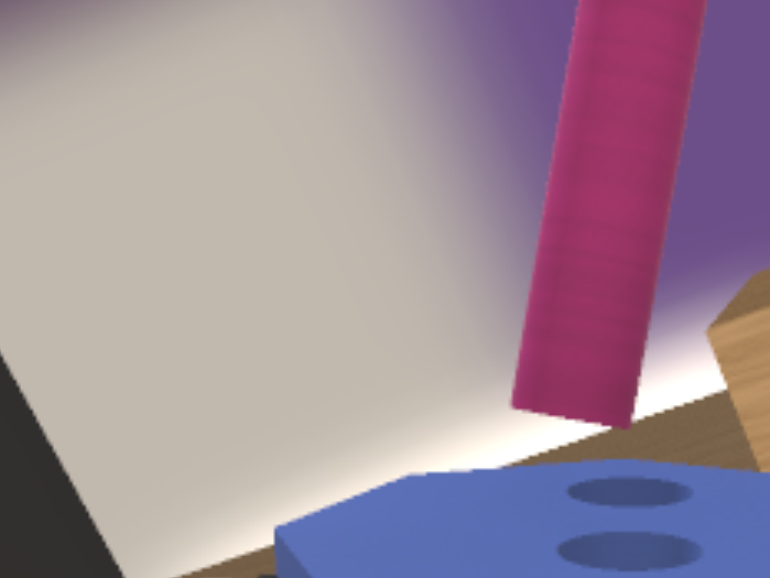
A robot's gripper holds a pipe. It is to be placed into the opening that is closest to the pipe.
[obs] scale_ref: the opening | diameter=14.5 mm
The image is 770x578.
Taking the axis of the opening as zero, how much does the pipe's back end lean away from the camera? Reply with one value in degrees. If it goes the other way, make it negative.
10
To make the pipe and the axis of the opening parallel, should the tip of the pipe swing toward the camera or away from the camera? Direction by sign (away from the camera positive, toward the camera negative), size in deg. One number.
10
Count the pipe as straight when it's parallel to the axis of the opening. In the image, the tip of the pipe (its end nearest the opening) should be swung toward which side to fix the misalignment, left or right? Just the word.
right
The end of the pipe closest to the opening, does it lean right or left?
It leans left.
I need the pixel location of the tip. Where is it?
(570, 418)
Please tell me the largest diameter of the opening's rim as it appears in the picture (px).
127 px
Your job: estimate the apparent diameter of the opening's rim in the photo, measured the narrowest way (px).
29 px
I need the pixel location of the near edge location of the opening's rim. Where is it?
(631, 507)
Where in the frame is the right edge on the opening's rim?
(693, 492)
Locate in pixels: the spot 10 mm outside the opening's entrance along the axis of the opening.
(631, 404)
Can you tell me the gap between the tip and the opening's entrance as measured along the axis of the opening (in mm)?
9 mm
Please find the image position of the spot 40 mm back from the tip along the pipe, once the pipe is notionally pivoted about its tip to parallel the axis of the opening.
(570, 33)
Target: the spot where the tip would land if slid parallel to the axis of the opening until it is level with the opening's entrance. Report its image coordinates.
(570, 495)
